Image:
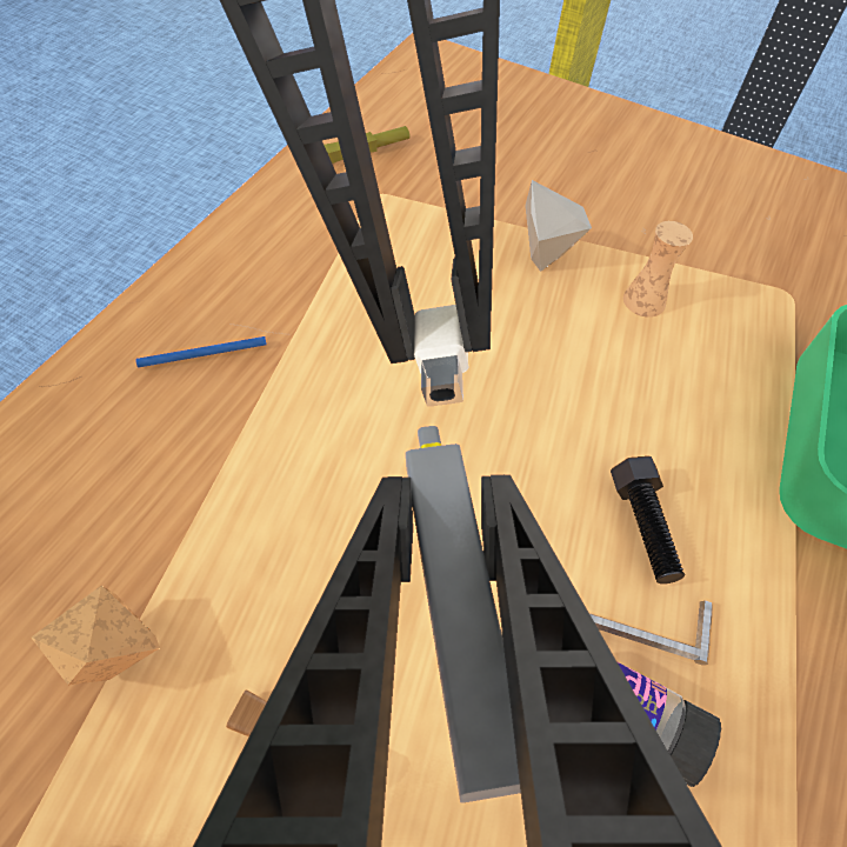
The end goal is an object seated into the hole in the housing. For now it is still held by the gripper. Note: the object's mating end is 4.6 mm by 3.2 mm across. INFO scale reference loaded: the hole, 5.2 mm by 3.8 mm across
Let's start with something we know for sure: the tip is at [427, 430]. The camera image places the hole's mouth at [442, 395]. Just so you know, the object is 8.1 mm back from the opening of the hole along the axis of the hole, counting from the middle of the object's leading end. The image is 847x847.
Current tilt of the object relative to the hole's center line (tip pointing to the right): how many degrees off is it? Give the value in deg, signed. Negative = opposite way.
-9
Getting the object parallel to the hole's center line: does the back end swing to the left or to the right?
left
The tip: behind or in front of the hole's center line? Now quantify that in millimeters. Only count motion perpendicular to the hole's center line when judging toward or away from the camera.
behind, 2.0 mm
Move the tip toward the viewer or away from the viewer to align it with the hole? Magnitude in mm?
toward, 2.0 mm
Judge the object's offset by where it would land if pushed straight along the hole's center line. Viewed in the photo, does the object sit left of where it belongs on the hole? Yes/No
Yes
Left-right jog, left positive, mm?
-3.3 mm
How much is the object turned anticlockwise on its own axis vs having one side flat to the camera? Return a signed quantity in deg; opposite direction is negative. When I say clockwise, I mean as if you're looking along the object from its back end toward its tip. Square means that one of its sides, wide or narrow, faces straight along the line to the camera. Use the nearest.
-6
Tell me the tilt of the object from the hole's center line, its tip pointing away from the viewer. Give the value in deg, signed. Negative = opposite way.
2
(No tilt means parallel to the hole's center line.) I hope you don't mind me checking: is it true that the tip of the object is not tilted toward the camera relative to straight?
Yes
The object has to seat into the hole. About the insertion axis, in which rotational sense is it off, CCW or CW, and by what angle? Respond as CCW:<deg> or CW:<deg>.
CW:11
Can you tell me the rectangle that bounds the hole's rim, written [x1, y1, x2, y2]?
[430, 389, 454, 400]
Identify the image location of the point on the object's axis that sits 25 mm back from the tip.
[447, 531]
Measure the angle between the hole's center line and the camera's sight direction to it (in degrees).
52°
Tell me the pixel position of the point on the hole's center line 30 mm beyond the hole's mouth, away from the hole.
[444, 515]
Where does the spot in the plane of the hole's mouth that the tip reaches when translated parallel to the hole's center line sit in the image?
[427, 400]
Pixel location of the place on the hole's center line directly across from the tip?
[442, 424]
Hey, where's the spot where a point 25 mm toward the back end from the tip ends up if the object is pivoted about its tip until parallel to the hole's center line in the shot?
[428, 534]
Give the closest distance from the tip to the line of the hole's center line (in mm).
3.8 mm
